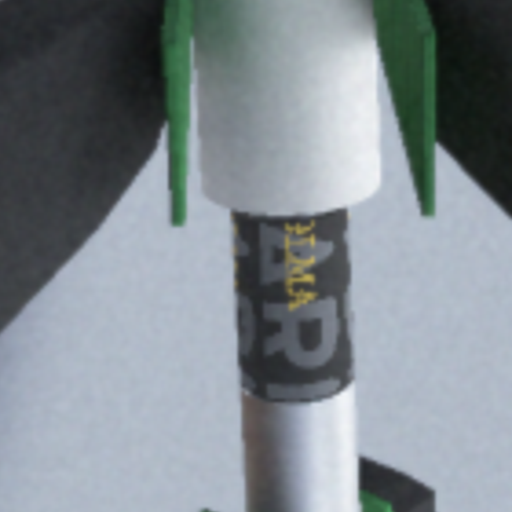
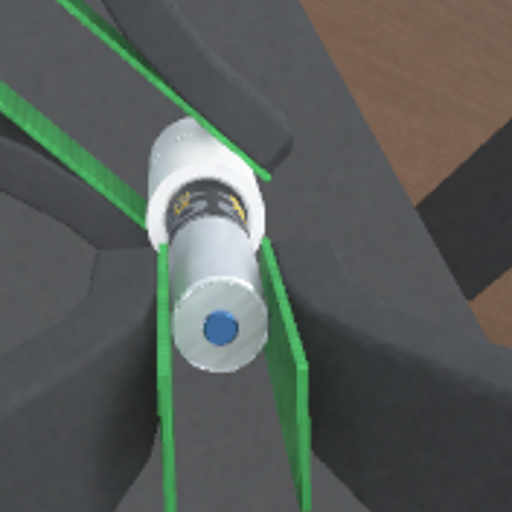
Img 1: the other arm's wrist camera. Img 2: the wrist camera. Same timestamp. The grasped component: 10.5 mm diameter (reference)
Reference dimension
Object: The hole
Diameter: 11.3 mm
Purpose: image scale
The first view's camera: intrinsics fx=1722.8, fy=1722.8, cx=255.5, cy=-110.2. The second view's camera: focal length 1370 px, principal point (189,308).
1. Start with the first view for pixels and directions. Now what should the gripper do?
It's lined up and straight, so guide it straight in.
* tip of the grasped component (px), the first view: (288,197)
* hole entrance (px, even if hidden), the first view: (290,183)
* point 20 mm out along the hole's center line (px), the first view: (300,393)
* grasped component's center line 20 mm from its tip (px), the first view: (298,406)
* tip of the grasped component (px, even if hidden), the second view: (206,225)
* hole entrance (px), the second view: (206,221)
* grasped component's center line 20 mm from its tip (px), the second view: (212,264)
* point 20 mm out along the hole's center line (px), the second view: (211,259)
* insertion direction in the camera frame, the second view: [-0.02, -0.29, 0.96]
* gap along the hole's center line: 1 mm
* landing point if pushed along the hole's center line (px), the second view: (206,223)
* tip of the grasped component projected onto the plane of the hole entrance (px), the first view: (288,182)

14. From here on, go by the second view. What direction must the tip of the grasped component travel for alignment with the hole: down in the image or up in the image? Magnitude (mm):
0 mm
